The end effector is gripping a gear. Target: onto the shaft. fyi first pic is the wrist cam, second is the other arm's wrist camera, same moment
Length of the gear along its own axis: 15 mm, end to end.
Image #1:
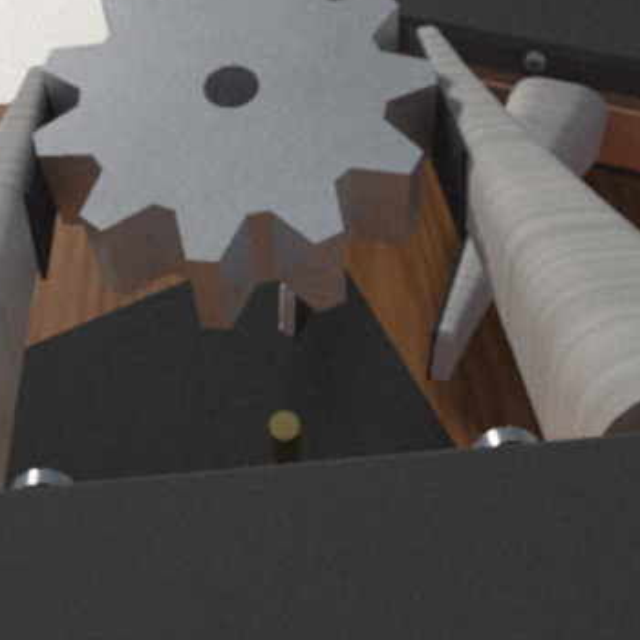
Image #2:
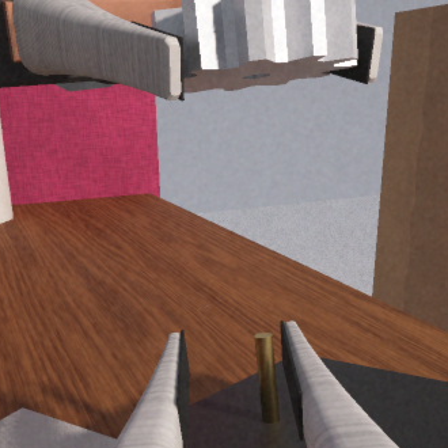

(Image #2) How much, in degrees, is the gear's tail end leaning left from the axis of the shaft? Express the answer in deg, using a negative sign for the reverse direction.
0
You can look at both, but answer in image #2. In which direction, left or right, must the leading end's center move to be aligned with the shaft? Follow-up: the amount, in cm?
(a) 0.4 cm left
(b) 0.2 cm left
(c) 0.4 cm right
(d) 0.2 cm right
a
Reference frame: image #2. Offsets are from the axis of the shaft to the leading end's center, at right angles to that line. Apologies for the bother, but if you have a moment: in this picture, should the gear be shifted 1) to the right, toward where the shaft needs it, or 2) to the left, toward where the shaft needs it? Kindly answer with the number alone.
2
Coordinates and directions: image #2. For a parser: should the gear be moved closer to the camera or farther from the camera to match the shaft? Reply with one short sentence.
It should be moved farther from the camera.
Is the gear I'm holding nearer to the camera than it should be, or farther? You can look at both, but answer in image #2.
It's nearer than it should be.
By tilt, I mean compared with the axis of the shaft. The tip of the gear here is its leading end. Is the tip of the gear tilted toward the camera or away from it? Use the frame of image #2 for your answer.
toward
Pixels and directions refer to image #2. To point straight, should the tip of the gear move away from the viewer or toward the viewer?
away
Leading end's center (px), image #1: (241, 159)
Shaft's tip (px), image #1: (284, 425)
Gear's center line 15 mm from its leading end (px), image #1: (231, 86)
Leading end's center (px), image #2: (256, 76)
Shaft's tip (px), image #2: (263, 335)
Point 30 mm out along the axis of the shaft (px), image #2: (253, 231)
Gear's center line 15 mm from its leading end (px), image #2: (251, 11)
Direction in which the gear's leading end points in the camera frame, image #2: [0.11, 0.96, 0.25]
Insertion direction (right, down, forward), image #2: [0.11, 0.95, 0.28]
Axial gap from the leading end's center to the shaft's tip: 6.9 cm
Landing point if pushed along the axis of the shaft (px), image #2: (279, 337)
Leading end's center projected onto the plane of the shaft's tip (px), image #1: (268, 399)
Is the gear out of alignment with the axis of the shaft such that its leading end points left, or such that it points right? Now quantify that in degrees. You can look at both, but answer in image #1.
Right, 1°
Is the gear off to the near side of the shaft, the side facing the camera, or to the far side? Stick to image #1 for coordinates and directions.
far
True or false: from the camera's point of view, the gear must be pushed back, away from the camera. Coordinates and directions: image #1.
False
